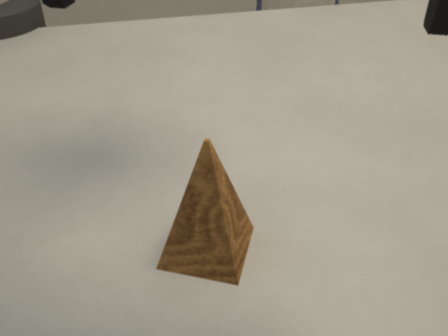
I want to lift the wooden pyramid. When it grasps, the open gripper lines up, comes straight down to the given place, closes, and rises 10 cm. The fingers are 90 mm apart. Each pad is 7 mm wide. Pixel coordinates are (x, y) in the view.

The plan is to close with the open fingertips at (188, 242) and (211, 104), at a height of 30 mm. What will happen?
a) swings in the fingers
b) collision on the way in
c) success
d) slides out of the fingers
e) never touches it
c
